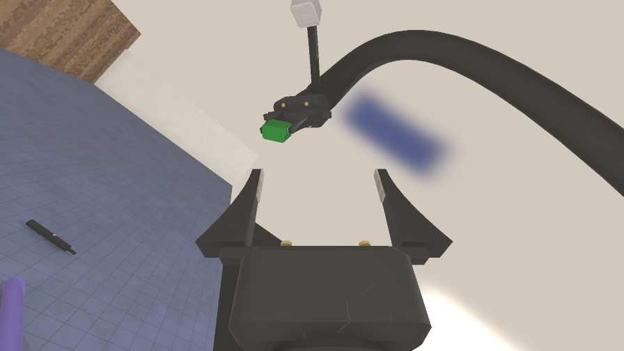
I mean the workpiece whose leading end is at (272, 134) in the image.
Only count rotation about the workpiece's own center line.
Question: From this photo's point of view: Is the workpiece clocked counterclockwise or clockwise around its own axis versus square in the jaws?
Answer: clockwise
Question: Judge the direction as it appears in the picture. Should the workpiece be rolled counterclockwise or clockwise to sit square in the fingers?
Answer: counterclockwise
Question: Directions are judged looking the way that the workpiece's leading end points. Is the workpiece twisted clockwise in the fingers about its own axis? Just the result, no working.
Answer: no
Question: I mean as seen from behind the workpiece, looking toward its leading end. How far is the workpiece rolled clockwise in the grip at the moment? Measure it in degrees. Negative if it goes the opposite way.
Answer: -12
